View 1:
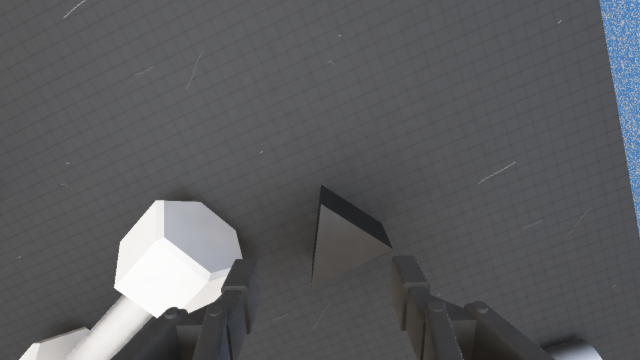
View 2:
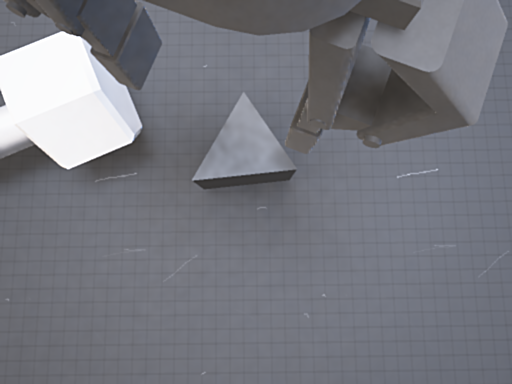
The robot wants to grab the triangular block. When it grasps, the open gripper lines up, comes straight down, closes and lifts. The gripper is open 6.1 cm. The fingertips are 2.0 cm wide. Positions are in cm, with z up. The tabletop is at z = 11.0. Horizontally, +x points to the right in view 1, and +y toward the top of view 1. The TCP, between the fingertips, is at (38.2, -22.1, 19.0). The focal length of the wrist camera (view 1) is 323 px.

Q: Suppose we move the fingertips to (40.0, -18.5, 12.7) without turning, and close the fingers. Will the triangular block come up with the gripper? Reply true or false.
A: false

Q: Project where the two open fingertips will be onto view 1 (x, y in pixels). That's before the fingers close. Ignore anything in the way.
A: (303, 169) and (402, 167)

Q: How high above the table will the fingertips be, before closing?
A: 1.7 cm
